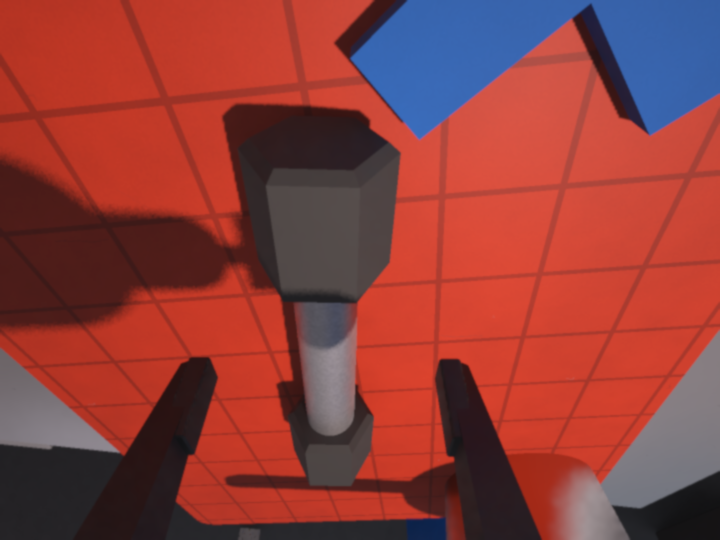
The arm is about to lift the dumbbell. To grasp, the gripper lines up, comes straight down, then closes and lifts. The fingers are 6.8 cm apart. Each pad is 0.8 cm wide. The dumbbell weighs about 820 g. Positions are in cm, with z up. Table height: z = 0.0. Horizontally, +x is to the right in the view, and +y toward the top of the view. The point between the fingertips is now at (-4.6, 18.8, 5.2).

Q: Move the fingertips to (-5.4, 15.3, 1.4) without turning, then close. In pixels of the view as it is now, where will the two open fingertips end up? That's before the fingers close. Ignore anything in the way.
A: (238, 339) and (394, 340)

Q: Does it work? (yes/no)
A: yes

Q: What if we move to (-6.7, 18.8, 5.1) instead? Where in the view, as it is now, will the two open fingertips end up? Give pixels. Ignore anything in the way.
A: (149, 363) and (369, 364)

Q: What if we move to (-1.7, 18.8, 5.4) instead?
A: (308, 372) and (532, 373)
